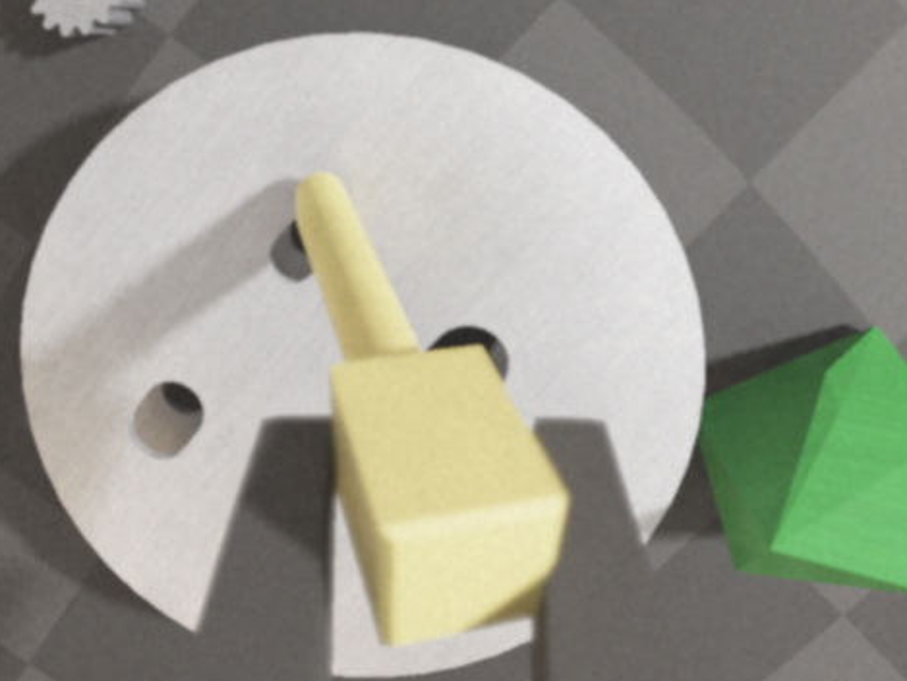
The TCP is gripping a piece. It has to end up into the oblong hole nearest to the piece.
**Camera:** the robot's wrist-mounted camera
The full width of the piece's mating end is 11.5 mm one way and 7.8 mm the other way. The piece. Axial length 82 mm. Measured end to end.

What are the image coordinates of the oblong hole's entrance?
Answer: (299, 250)
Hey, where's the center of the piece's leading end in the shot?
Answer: (319, 204)
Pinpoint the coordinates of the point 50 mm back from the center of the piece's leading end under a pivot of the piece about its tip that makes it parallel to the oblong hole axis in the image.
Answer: (258, 278)
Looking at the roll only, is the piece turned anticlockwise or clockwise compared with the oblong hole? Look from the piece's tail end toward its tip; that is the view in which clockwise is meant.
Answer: Anticlockwise
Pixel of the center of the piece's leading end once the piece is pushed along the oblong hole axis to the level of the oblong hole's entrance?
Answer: (323, 200)
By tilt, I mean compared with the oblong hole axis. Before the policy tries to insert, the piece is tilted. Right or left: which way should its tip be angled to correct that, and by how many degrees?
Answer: Right, 16 degrees
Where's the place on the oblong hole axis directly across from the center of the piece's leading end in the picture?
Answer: (295, 255)
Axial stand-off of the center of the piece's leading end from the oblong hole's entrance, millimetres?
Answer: 4 mm
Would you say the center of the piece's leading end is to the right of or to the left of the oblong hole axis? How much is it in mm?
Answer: Right, 4 mm
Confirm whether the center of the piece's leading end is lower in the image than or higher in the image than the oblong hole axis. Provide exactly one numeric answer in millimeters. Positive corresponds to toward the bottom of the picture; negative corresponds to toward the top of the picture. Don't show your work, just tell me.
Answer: -9
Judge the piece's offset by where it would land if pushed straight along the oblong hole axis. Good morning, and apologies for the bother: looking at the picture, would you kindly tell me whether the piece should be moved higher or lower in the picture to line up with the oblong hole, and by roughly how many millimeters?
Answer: Lower, by 9 mm
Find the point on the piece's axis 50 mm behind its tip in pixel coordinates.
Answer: (388, 376)
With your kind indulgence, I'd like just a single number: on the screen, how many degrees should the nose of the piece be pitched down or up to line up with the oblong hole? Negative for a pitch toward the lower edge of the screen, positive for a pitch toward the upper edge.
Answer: -15°
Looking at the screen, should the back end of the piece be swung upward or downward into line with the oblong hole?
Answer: upward
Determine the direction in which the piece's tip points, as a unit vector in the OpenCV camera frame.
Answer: [-0.28, -0.67, 0.69]
